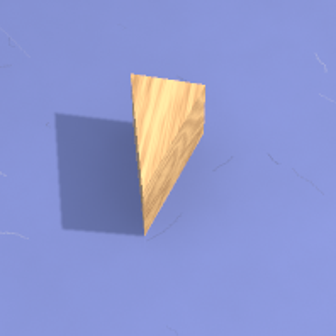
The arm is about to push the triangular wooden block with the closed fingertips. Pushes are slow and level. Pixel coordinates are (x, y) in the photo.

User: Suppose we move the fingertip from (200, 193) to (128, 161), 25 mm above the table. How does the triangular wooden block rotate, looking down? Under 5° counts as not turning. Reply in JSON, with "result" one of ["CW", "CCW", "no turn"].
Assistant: {"result": "CW"}
